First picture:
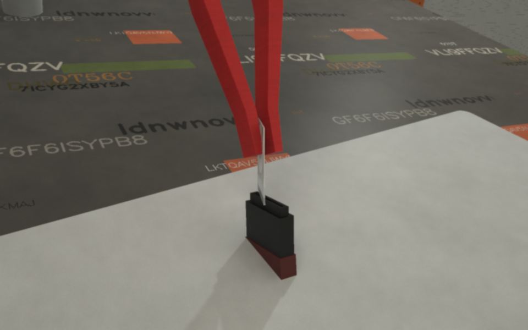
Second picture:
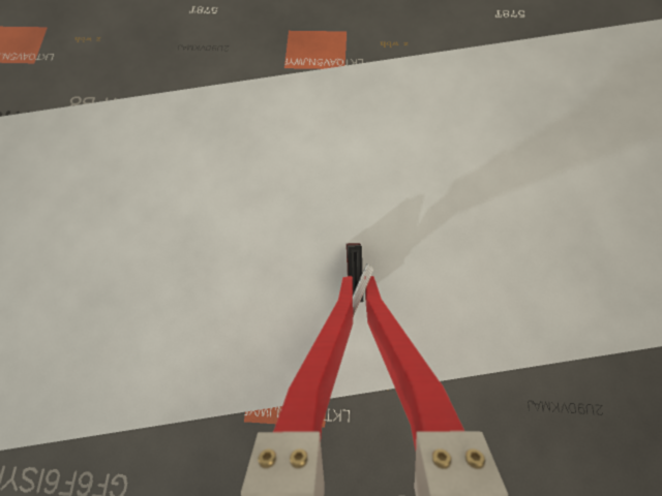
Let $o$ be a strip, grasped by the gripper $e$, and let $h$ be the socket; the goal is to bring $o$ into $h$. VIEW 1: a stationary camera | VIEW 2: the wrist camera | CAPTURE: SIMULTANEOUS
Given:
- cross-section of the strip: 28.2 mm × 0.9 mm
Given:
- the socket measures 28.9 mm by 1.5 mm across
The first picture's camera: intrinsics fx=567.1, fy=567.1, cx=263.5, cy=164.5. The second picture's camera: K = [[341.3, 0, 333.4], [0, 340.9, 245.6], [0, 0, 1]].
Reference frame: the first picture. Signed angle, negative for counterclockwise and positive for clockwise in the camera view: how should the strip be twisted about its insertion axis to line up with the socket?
-25°

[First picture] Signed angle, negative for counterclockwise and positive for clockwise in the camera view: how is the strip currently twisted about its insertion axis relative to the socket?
25°

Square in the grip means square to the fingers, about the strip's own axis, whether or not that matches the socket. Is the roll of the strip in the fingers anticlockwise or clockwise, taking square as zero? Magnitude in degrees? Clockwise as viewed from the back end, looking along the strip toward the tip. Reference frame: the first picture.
clockwise, 25°

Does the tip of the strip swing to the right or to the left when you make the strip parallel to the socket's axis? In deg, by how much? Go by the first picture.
right, 1°

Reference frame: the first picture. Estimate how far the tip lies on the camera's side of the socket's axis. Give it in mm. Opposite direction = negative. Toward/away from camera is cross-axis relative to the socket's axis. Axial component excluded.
-4

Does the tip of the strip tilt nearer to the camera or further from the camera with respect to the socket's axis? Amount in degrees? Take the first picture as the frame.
further, 1°

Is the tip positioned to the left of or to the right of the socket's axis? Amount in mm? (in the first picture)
left, 4 mm

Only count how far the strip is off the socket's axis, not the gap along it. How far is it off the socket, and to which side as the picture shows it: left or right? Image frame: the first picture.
4 mm to the left
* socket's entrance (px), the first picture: (268, 199)
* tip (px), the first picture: (261, 196)
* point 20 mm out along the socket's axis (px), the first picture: (267, 164)
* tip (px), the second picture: (358, 284)
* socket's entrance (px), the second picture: (356, 275)
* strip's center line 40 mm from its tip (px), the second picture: (362, 293)
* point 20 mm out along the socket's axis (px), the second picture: (357, 279)
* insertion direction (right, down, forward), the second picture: [0.02, -0.03, 1.00]
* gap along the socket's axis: 0 mm
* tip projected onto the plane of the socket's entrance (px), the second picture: (358, 283)
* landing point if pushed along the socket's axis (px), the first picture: (261, 197)
